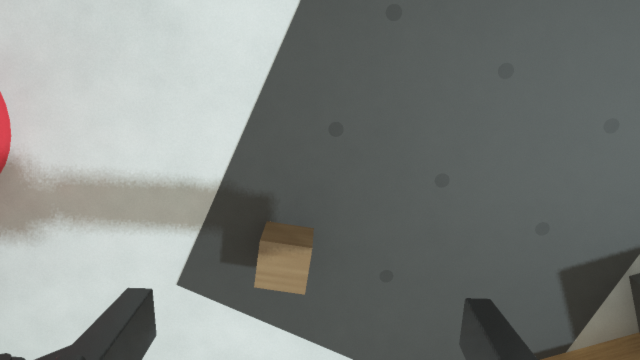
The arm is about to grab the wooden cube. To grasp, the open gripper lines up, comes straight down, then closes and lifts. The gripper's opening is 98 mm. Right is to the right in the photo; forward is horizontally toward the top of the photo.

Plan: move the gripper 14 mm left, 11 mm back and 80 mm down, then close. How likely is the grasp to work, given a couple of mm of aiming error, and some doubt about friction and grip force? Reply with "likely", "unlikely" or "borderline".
likely
